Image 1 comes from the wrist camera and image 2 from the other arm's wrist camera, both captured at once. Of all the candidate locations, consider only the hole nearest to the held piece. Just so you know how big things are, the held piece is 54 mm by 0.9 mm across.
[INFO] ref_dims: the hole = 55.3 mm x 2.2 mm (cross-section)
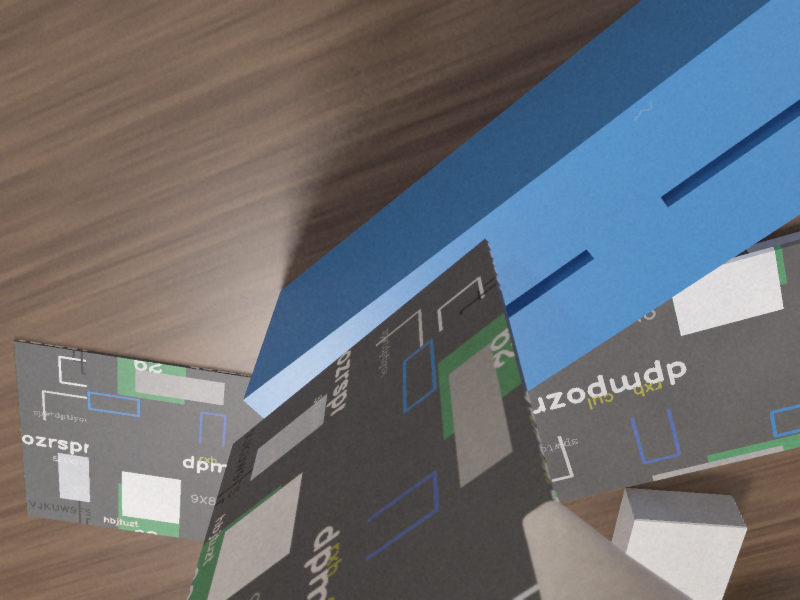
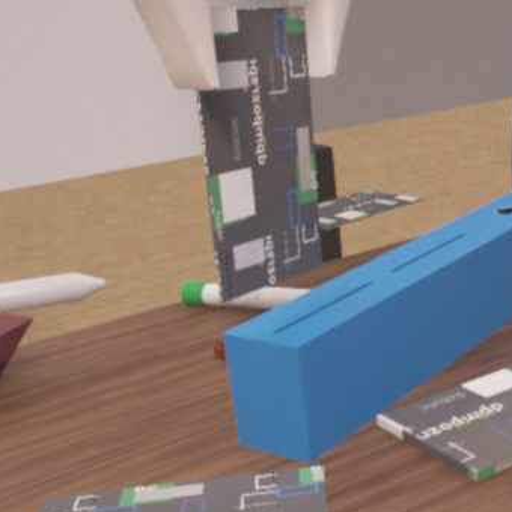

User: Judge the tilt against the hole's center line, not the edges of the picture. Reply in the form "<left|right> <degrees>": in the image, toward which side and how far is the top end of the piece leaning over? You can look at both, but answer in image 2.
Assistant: right 1.8

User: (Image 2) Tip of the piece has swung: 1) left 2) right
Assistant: 1

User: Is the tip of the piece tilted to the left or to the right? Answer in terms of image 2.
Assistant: The tip is tilted to the left.

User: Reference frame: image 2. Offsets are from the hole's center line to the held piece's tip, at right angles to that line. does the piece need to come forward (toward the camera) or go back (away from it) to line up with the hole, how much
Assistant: forward, 3 mm

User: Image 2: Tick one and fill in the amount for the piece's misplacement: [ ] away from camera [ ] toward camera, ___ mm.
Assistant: Away from camera, 3 mm

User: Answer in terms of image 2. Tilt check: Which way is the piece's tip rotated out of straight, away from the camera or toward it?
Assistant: The tip is rotated 2.8° toward the camera.

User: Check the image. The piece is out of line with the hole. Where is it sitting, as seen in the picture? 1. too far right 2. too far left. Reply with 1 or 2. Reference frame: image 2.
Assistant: 2
